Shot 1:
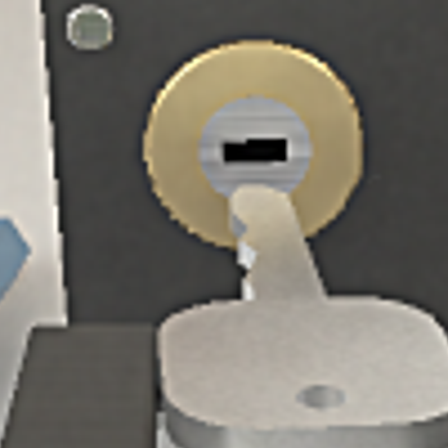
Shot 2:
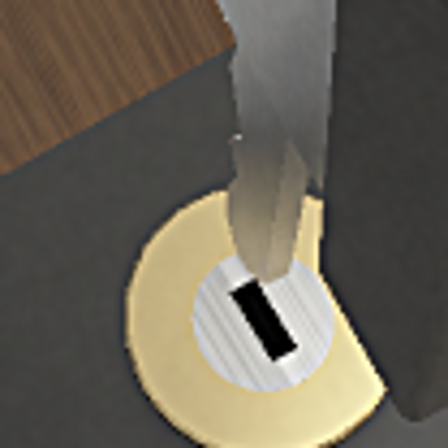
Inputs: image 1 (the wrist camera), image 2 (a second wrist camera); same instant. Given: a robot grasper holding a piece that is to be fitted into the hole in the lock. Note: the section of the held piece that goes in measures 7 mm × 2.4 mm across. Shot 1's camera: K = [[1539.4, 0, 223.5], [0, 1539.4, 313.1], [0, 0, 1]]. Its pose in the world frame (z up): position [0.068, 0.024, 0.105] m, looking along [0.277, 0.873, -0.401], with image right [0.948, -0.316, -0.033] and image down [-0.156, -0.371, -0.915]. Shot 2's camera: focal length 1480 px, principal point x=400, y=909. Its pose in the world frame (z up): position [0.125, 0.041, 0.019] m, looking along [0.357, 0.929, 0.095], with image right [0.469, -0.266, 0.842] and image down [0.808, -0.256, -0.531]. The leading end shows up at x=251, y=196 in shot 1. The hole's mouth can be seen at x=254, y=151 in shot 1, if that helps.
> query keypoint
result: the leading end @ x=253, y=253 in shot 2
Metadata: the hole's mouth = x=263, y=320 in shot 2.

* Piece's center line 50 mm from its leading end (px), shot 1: x=318, y=408
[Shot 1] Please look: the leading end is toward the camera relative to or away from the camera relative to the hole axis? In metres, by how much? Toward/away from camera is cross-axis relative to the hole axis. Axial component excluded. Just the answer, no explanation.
Away, 0.0008 m
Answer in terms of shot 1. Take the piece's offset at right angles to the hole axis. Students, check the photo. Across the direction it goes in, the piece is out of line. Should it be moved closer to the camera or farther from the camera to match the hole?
Closer
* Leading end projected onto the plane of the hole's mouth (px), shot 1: x=249, y=157
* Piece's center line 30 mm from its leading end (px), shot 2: x=276, y=76
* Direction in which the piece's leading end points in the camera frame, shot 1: [-0.09, -0.40, 0.91]
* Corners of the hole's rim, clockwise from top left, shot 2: x=229, y=292, x=255, y=277, x=298, y=348, x=272, y=363
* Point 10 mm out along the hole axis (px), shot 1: x=256, y=179
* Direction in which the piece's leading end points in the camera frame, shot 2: [-0.15, -0.06, 0.99]
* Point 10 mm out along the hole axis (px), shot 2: x=265, y=272
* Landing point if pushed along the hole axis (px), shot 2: x=252, y=319
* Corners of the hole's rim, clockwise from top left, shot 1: x=222, y=140, x=286, y=138, x=287, y=161, x=223, y=163
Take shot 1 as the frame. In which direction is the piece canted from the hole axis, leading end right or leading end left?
Left
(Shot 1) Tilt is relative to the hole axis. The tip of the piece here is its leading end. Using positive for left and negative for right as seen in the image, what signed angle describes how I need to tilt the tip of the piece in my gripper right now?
-5.1°
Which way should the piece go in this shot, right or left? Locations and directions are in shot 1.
It should go right.
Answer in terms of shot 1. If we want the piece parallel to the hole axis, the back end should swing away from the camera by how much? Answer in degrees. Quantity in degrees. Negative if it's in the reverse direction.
-0.5
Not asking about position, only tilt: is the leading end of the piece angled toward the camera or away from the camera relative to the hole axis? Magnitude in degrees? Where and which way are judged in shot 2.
Away, 4.5°
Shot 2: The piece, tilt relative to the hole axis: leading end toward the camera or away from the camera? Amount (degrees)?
Away, 4.5°
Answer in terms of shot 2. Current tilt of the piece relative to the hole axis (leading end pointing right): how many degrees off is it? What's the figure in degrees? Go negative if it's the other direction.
-2.5
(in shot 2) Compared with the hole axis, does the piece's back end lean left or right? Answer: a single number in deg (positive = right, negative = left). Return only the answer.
2.5
